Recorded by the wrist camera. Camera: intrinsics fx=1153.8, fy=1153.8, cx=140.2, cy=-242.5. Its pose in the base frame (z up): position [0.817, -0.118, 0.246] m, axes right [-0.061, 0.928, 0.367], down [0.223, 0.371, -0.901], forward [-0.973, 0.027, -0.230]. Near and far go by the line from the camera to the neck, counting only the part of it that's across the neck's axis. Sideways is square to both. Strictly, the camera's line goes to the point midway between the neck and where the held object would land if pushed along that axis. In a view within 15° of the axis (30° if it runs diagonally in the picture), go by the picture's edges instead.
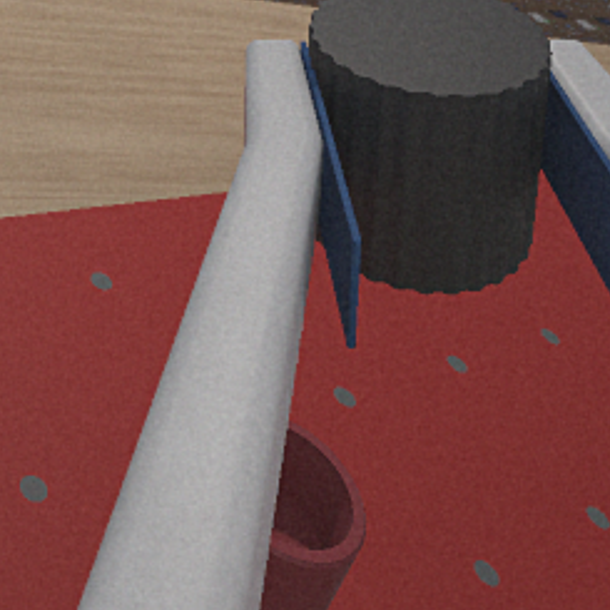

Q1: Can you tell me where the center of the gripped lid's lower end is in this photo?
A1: [414, 215]
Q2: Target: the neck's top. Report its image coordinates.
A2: [287, 482]
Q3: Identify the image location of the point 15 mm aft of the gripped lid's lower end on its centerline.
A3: [421, 124]
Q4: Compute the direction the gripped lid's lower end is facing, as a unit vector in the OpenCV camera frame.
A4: [0.00, 0.96, 0.26]
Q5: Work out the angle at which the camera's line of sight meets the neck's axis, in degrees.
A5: 51
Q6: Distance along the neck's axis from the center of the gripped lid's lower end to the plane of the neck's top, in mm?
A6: 47.7 mm
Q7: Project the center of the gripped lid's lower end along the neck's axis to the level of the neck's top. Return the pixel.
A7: [285, 463]
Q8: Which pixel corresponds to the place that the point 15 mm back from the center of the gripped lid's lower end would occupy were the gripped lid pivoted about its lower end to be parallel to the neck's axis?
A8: [458, 130]
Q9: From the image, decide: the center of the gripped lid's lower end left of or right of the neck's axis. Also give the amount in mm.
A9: 1.5 mm left
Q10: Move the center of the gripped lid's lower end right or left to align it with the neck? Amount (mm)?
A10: 1.5 mm right
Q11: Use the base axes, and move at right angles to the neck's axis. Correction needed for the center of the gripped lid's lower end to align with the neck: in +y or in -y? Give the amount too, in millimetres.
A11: 0.1 mm +y
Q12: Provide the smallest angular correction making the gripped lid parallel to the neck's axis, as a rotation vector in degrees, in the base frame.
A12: [-21, -2, 0]
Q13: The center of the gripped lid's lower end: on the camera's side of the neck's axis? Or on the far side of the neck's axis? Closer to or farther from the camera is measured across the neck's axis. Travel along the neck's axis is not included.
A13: Far side
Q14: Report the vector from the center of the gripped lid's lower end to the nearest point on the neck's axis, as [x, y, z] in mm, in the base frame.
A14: [3.3, 0.1, 0.0]
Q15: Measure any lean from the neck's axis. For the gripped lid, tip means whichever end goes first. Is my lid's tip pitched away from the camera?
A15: Yes.
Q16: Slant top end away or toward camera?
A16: away
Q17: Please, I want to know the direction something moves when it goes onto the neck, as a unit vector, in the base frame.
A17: [0.00, 0.00, -1.00]
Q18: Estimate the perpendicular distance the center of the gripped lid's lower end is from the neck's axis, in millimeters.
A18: 3.3
